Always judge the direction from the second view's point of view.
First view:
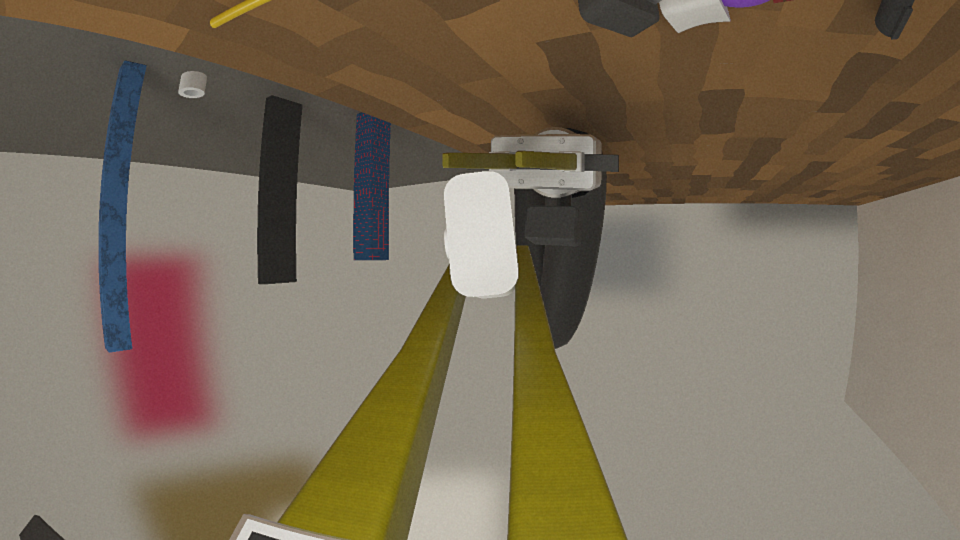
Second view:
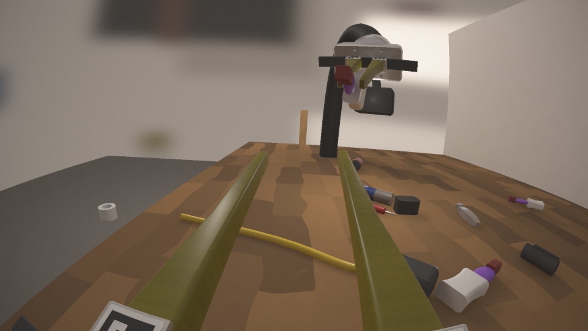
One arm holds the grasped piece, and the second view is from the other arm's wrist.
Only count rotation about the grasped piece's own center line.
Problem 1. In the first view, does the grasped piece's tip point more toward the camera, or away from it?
away
